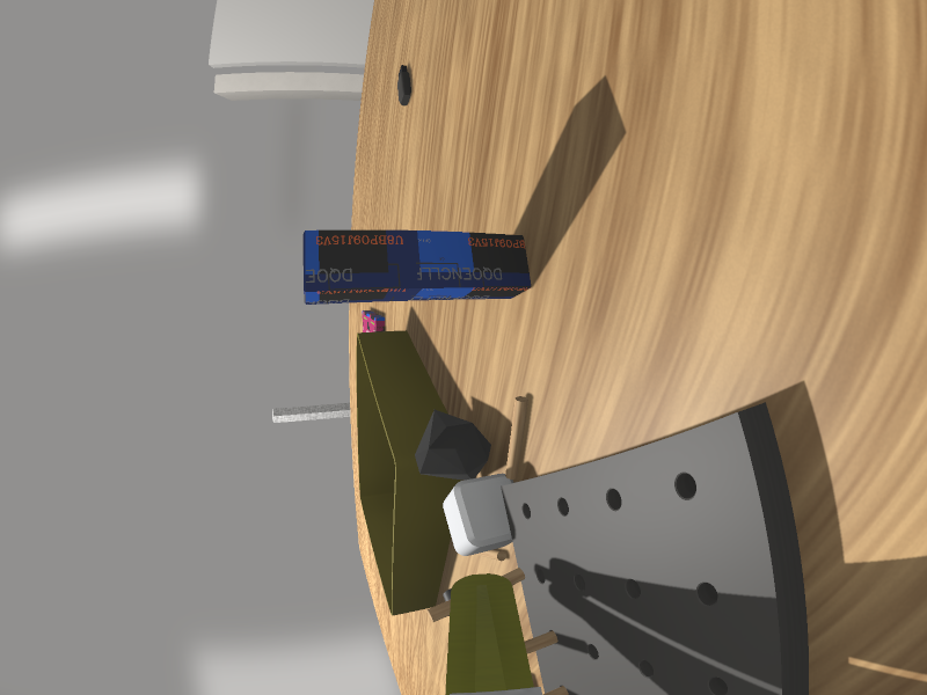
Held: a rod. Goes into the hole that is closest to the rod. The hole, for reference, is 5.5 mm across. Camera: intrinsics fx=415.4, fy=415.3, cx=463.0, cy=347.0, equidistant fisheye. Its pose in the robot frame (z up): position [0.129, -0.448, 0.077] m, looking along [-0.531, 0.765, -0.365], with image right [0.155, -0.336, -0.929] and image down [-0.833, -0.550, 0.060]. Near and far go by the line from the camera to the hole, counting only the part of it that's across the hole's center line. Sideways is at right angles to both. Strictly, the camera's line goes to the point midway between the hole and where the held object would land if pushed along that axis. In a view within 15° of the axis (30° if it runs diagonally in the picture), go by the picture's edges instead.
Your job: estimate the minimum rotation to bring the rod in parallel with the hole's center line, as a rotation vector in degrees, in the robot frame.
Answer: [-9, 6, 0]
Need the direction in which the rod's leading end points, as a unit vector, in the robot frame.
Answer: [0.10, 0.15, -0.98]
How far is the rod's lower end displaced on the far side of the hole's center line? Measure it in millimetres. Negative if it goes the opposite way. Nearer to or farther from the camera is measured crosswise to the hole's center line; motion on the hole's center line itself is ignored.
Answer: 4
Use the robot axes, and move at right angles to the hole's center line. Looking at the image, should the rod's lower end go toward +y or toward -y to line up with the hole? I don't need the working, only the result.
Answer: -y
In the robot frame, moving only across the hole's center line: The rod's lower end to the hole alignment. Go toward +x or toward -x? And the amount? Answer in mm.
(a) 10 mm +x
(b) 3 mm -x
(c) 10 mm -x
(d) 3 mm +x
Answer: d
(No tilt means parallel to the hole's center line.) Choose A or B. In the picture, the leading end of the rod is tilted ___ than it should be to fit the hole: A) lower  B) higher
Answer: B
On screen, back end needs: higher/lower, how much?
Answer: Higher, 10°
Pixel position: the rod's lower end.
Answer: [521, 573]
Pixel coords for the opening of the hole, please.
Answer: [540, 576]
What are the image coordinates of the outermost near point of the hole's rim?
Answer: [543, 575]
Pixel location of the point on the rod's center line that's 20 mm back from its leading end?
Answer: [471, 597]
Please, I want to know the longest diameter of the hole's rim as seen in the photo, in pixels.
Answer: 15
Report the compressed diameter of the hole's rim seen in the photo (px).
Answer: 7
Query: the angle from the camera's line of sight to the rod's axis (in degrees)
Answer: 69
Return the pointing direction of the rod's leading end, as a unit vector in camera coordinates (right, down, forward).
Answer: [0.88, -0.22, 0.42]
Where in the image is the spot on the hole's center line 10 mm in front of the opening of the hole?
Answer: [514, 584]
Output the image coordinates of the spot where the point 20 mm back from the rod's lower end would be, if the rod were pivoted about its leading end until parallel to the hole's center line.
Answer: [468, 588]
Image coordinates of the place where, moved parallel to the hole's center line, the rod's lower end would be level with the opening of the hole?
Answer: [532, 569]
